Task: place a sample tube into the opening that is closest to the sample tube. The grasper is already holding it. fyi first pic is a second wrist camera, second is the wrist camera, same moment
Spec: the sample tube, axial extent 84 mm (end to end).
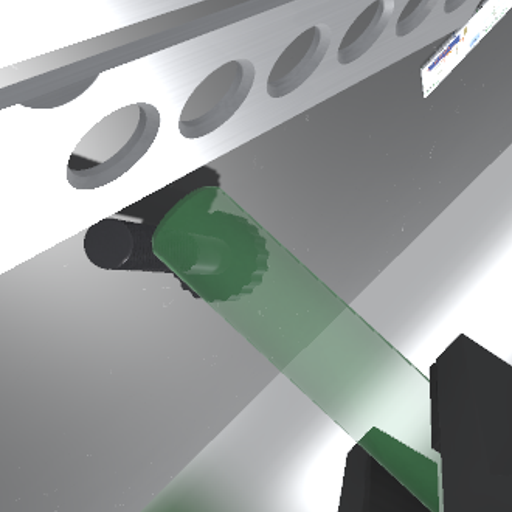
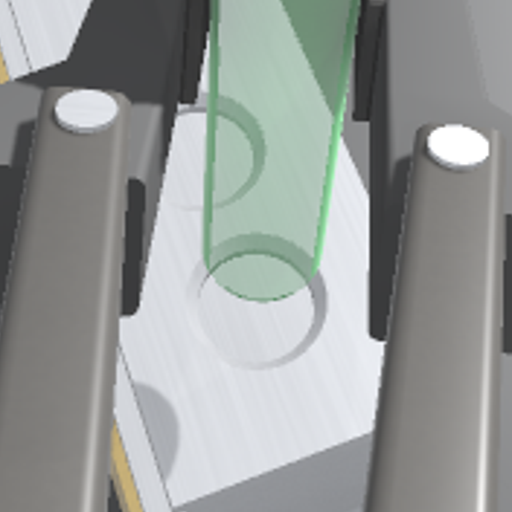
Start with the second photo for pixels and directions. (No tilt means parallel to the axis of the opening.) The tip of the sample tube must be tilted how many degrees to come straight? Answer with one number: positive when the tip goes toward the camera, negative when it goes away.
-2°
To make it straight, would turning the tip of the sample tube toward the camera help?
No
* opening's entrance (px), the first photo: (115, 147)
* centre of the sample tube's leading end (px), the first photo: (184, 217)
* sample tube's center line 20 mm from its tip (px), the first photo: (277, 303)
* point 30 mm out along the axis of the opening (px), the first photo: (249, 276)
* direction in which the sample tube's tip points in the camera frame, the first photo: [-0.74, -0.67, 0.05]
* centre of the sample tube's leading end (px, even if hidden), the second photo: (262, 248)
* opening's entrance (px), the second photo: (256, 299)
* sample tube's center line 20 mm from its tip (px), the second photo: (270, 162)
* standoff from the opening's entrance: 16 mm
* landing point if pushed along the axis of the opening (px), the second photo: (256, 305)
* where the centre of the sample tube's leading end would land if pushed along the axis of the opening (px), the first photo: (111, 147)
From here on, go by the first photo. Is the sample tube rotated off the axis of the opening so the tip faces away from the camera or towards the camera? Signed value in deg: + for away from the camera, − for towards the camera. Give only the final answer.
-1
